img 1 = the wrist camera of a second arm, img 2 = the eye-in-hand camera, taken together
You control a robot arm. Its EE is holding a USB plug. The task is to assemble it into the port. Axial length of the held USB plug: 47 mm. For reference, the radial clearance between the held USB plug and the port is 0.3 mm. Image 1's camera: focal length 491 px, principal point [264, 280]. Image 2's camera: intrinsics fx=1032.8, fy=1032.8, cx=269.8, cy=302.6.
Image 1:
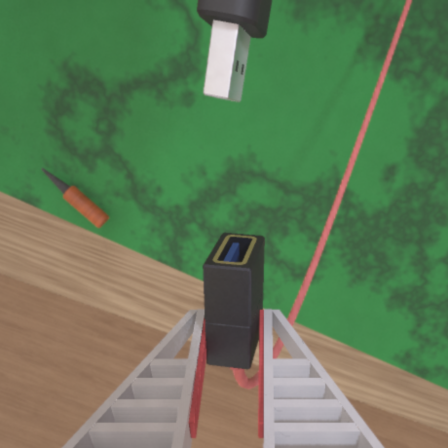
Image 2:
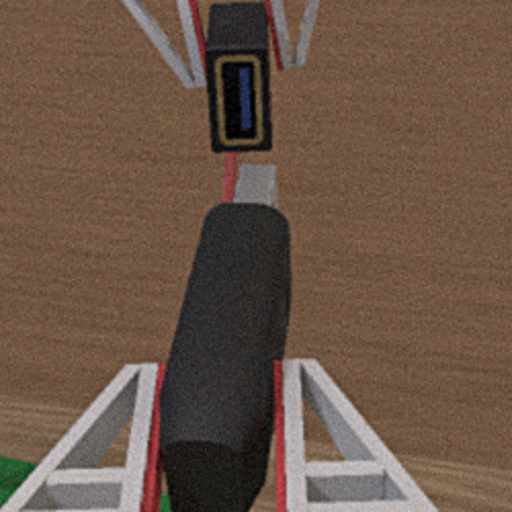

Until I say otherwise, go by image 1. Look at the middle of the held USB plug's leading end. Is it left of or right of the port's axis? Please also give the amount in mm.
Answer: Left, 2.2 mm

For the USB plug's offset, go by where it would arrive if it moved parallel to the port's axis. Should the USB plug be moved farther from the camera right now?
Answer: No

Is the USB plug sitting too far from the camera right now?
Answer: Yes

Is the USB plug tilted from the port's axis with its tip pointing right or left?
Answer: Left

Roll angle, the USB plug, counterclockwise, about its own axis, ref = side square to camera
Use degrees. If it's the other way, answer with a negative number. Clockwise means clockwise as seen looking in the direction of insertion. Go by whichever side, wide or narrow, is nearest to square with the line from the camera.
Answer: -13

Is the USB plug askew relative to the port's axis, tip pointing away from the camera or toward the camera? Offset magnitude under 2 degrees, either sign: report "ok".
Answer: Toward

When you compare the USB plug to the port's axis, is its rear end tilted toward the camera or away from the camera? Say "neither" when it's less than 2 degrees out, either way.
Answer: Away
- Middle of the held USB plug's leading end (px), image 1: [222, 98]
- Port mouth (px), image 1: [235, 248]
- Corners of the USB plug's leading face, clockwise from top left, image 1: [202, 94], [227, 99], [240, 102], [218, 98]
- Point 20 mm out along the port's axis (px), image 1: [235, 150]
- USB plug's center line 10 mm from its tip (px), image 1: [231, 39]
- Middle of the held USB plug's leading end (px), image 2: [260, 201]
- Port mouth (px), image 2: [239, 101]
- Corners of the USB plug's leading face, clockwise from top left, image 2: [241, 162], [276, 164], [279, 238], [246, 236]
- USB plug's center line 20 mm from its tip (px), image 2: [240, 303]
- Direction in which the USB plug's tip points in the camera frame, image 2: [0.11, -0.67, 0.74]
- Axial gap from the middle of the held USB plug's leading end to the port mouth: 28.7 mm
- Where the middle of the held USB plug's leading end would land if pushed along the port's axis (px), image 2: [259, 120]
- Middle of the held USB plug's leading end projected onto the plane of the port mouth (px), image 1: [225, 241]

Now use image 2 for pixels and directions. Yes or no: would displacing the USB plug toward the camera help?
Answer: Yes

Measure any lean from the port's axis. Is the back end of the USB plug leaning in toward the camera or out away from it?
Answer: away

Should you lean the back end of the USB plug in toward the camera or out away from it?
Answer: toward
